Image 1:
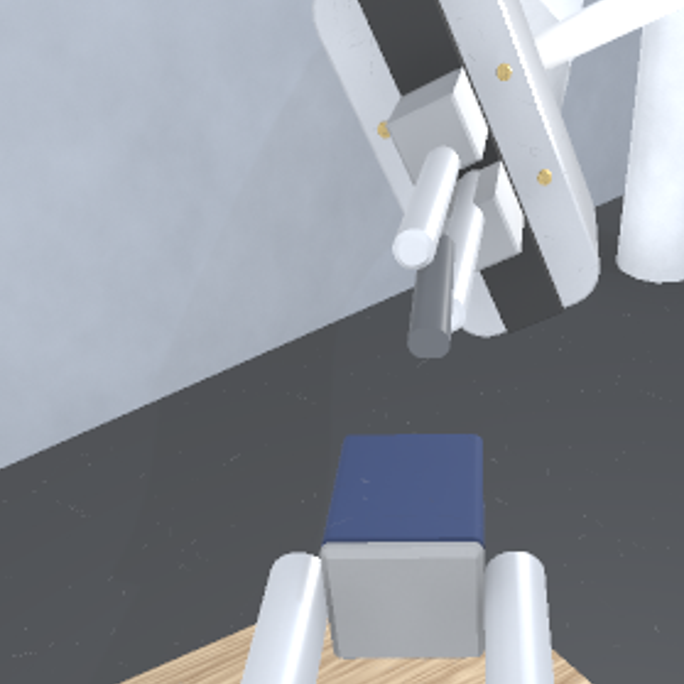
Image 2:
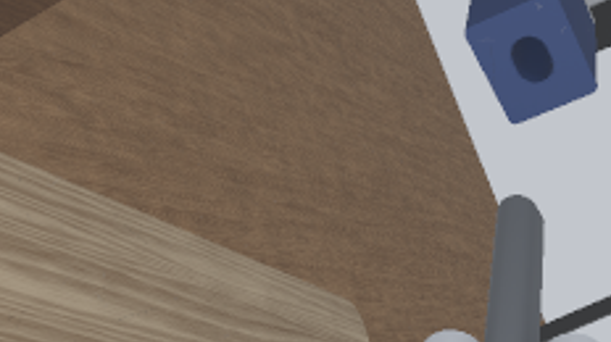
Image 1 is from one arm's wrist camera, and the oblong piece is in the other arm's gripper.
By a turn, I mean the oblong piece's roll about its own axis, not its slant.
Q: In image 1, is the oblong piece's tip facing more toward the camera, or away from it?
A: Toward

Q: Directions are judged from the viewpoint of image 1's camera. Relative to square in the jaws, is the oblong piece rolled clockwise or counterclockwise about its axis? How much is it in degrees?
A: Clockwise, 24°

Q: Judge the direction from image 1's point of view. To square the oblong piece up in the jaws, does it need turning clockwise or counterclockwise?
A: Counterclockwise

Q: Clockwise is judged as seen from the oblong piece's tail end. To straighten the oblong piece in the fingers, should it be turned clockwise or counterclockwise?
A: Clockwise

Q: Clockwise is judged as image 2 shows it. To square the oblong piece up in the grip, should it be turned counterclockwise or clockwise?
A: Clockwise
